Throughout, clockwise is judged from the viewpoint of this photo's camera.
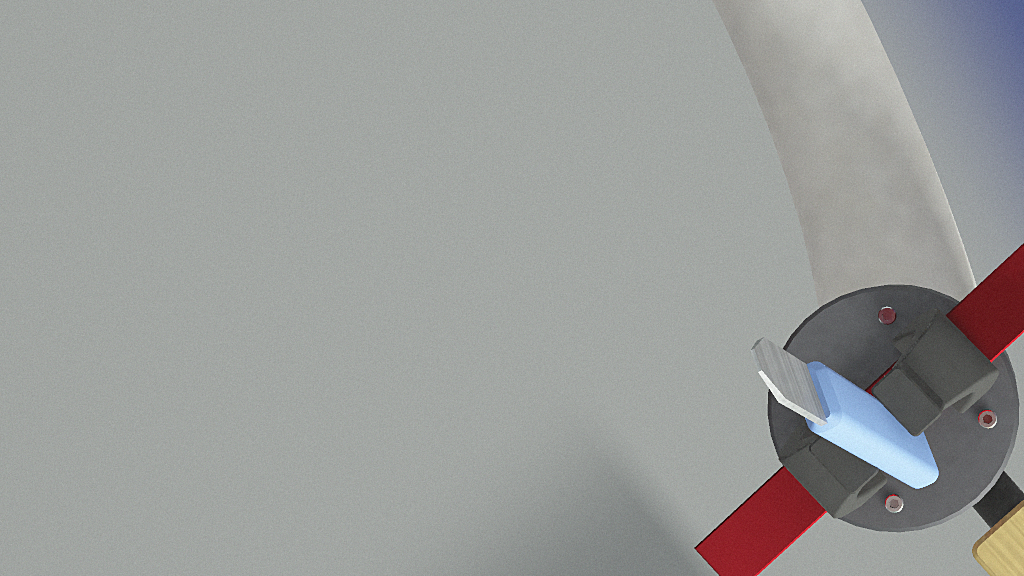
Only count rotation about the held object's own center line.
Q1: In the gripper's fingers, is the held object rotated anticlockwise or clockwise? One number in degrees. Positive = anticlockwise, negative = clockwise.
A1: -20

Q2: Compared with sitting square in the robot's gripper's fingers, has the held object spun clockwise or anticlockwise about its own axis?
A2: Clockwise
